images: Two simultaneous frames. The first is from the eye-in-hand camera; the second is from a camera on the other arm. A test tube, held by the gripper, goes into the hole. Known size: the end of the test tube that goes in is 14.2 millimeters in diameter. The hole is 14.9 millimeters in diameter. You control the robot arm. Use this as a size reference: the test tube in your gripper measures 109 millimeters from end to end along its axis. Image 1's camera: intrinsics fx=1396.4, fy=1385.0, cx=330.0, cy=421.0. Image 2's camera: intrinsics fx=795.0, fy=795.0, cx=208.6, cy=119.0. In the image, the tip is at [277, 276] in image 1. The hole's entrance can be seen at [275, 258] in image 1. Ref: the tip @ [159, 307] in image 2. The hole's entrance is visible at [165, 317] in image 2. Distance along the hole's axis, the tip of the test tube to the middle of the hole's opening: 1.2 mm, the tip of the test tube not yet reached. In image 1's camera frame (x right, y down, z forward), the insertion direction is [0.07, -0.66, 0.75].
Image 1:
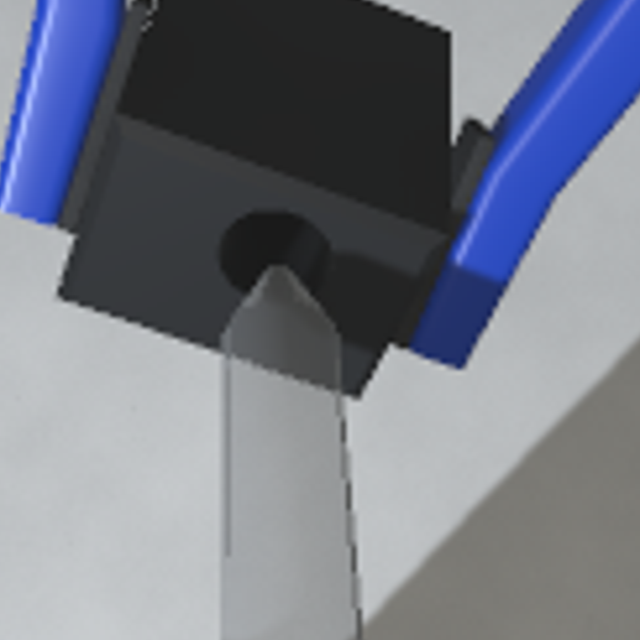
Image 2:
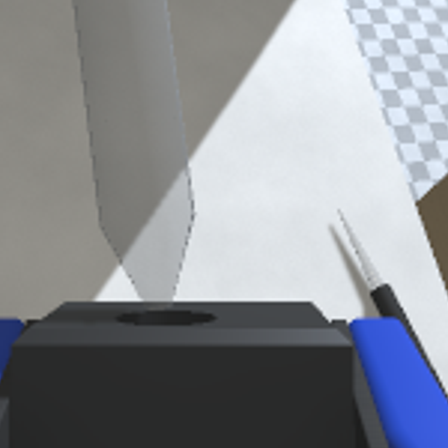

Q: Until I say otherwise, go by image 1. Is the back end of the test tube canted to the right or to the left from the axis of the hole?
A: right

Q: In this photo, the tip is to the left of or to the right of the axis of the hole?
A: right

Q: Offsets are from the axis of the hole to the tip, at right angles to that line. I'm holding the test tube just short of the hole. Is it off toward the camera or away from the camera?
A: It's off away from the camera.
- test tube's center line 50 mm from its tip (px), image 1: [290, 581]
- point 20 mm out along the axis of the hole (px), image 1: [259, 354]
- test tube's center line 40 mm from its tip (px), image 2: [125, 42]
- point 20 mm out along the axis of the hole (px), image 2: [166, 178]
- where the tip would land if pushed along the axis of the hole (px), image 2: [158, 316]
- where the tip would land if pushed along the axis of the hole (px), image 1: [278, 271]
